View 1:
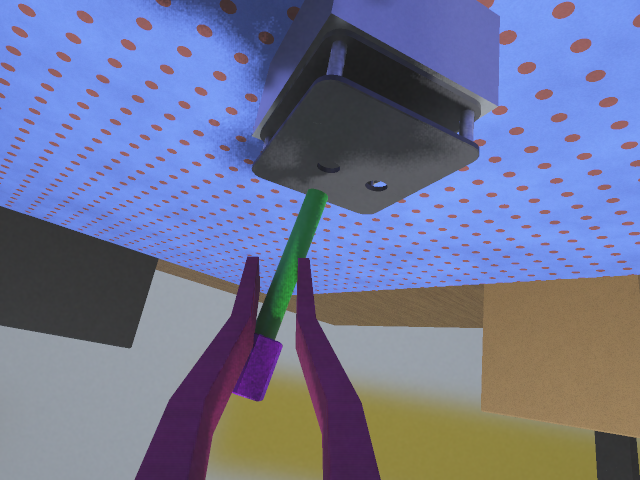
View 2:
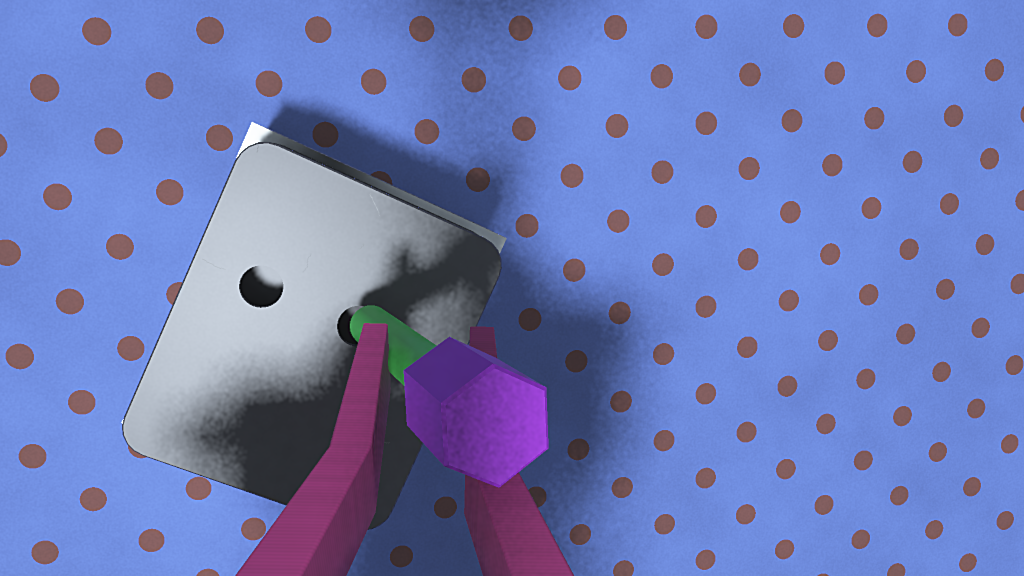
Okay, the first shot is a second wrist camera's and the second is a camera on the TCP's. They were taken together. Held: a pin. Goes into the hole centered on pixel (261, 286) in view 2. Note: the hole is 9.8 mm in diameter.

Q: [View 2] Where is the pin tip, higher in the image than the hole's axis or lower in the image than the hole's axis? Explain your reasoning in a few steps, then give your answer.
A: Tip at x=370, y=325, hole at x=261, y=286
Gap along the axis ≈ 11.9 mm
Pushed straight in, it lands at x=368, y=315
Its miss has a component of 32.3 px toward the bottom of the picture
Scale that way ≈ 4.26 px/mm
Offset = 32.3 / 4.26 = 7.6 mm
=> Lower

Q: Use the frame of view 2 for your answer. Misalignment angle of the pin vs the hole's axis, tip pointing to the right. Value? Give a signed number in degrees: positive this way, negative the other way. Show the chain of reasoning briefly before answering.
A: Tip at x=370, y=325
50 mm back along its center line: x=432, y=375
If it were straight, that would be at x=380, y=383
The difference has a component of 52.9 px to the right
At about 6.07 px/mm, that's 52.9 / 6.07 = 8.7 mm
Its rear end leans asin(8.7 / 50) = 10° that way, so its tip points to the left
=> -10

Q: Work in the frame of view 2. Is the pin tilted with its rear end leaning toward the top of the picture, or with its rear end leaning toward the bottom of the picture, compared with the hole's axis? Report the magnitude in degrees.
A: Up, 1°

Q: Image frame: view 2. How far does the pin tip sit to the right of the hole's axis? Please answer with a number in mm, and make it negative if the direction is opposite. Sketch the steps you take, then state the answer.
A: Tip at x=370, y=325, hole at x=261, y=286
Gap along the axis ≈ 11.9 mm
Pushed straight in, it lands at x=368, y=315
Its miss has a component of 106.2 px to the right
Scale that way ≈ 4.43 px/mm
Offset = 106.2 / 4.43 = 24.0 mm
=> 24.0

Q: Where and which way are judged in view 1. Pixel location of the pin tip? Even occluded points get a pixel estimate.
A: x=317, y=194

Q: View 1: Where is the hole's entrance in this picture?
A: x=376, y=186

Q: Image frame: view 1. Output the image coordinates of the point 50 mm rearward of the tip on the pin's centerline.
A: x=273, y=309

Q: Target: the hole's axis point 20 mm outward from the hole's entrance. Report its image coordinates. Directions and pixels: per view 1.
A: x=370, y=228

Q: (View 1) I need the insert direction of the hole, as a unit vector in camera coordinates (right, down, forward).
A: [0.16, -0.93, 0.33]

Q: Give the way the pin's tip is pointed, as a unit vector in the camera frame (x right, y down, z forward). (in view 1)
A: [0.33, -0.89, 0.31]

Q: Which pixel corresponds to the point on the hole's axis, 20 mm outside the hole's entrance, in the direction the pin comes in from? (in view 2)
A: x=252, y=301

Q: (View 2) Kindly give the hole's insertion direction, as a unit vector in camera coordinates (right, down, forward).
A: [-0.19, -0.15, 0.97]

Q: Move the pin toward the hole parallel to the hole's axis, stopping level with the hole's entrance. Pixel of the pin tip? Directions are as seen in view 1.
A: x=322, y=169
